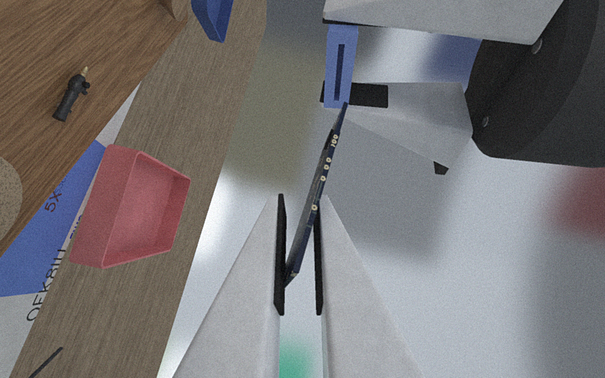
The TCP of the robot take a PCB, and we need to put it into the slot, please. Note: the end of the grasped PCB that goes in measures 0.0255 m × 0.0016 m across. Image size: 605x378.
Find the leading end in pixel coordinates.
(335, 125)
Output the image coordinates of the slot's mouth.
(338, 74)
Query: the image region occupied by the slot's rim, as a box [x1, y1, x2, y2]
[333, 43, 344, 100]
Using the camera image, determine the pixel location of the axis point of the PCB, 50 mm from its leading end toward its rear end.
(301, 235)
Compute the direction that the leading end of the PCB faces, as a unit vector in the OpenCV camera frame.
[0.27, -0.80, 0.54]
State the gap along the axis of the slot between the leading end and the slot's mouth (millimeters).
21.6 mm
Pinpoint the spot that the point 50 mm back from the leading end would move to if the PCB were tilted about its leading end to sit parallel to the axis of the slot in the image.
(329, 241)
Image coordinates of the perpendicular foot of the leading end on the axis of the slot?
(337, 109)
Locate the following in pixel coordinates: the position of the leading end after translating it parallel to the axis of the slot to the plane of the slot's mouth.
(336, 91)
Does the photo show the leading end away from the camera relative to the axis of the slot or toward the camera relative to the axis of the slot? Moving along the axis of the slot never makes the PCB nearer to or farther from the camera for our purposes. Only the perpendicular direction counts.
Away
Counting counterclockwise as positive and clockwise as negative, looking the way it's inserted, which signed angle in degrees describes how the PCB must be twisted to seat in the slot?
14.8°
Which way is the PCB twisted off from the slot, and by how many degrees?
Clockwise, 14.8°
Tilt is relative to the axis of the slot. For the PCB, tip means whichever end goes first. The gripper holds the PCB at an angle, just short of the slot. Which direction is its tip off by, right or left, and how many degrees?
Right, 9.9 degrees
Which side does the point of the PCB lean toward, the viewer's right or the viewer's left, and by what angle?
The viewer's right, 9.9°
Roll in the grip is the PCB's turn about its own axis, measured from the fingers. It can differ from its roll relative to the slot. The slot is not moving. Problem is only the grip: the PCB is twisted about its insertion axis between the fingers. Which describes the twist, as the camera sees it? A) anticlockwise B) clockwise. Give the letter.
B
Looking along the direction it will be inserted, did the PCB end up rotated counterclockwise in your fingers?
No
